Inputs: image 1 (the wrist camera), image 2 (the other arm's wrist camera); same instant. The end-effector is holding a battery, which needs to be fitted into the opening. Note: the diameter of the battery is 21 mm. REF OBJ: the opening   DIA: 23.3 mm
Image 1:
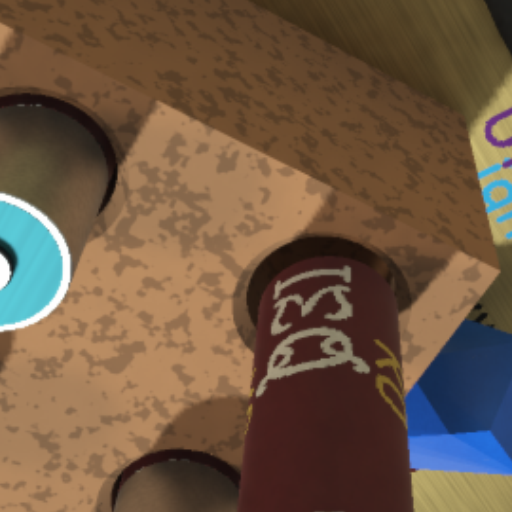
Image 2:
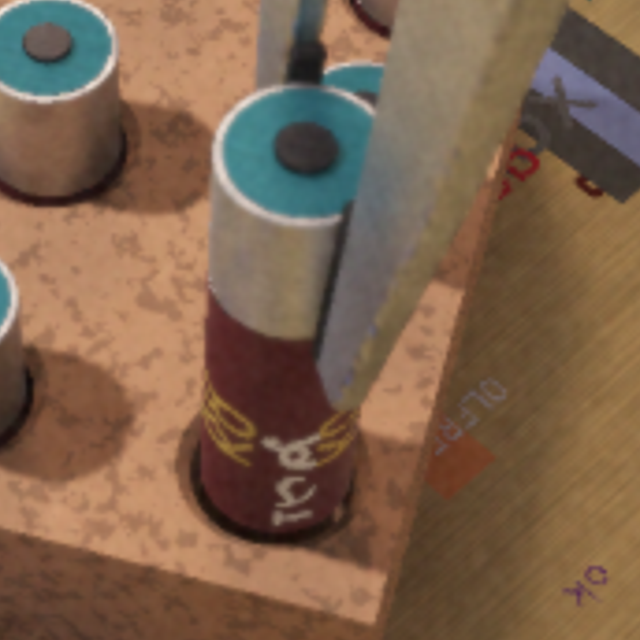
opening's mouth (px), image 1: (322, 308)
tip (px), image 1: (328, 312)
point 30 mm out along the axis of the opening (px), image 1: (318, 456)
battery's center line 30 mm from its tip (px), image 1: (326, 463)
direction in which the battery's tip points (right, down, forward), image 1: [-0.05, -0.39, 0.92]
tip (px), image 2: (275, 467)
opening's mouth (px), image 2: (273, 466)
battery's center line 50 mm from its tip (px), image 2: (295, 255)
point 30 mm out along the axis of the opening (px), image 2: (284, 346)
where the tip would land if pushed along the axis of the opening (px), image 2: (275, 472)
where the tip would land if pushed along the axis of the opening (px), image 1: (328, 307)
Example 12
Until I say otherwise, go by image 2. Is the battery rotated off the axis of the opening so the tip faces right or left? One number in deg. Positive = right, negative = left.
0
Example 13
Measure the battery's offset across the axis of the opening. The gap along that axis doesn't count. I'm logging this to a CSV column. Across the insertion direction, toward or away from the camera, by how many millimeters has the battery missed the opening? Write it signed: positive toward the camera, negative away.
0.9
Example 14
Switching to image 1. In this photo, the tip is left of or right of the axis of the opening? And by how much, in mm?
right, 1.0 mm
